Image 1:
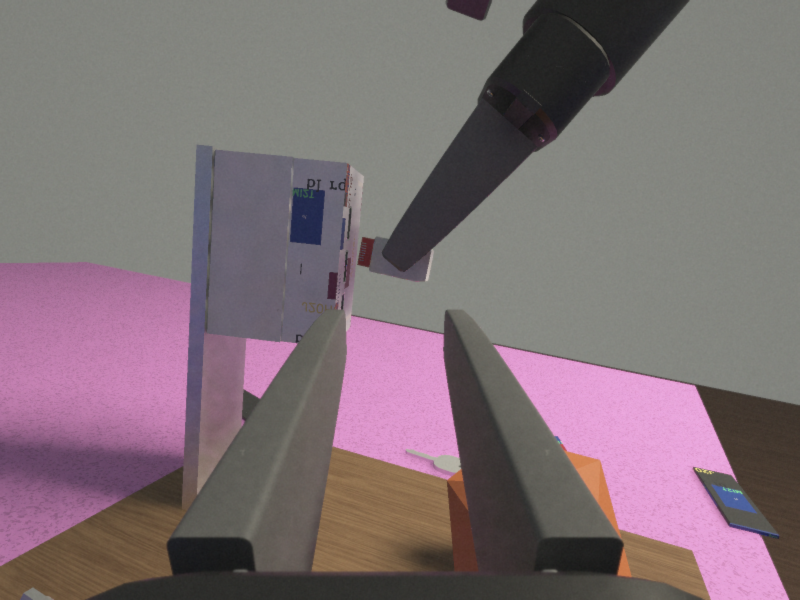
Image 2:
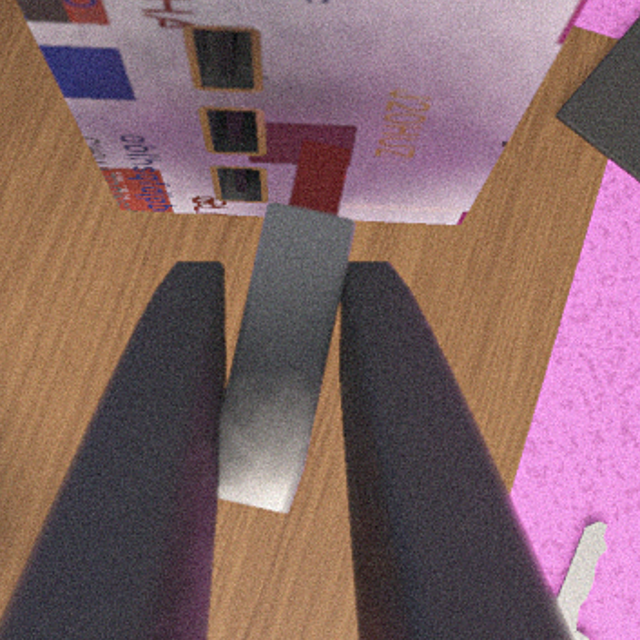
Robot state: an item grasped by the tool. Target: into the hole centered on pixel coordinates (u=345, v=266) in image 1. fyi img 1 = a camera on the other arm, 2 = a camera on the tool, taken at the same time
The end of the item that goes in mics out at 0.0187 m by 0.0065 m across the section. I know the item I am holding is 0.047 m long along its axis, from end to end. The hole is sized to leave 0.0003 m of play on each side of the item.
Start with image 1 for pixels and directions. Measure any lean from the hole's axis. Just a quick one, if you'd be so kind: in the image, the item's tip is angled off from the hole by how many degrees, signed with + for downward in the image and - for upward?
-6°

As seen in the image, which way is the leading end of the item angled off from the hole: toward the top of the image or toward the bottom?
top

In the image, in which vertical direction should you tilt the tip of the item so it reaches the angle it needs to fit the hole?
Down

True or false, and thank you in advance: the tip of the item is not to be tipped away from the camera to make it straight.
True

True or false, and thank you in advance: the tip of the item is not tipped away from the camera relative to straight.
False

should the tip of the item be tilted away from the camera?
no

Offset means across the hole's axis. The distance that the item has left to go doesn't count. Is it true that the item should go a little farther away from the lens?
No

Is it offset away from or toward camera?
Away

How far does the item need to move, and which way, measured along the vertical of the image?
11 mm toward the bottom

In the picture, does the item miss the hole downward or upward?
It misses upward in the picture.

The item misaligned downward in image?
No
